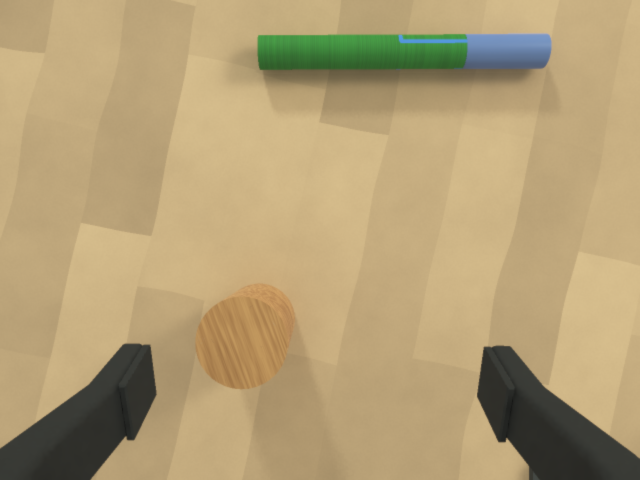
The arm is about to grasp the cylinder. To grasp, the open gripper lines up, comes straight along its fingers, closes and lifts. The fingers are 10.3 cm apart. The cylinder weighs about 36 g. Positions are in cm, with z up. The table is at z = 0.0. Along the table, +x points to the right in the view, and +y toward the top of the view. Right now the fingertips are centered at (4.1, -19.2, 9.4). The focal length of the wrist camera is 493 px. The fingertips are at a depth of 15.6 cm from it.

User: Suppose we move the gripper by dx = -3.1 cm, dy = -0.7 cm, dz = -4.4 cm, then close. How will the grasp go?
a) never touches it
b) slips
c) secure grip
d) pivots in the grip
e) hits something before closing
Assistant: c

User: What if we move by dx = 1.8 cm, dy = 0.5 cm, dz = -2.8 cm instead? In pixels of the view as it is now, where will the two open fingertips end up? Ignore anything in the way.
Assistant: (226, 335) and (502, 337)

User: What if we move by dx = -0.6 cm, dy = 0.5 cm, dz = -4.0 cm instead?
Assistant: (173, 329) and (431, 331)

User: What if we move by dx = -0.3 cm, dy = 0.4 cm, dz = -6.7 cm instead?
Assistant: (197, 321) and (424, 323)

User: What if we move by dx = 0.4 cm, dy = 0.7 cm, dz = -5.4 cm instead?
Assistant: (206, 318) and (448, 320)

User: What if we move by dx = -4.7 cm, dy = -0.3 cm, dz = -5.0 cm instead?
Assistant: (81, 346) and (328, 347)

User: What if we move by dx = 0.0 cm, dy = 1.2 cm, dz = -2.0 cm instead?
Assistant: (173, 319) and (461, 321)

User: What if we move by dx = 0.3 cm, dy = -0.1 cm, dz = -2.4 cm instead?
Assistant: (185, 355) and (467, 356)

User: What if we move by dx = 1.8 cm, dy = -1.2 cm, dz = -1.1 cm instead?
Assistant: (217, 395) and (521, 397)
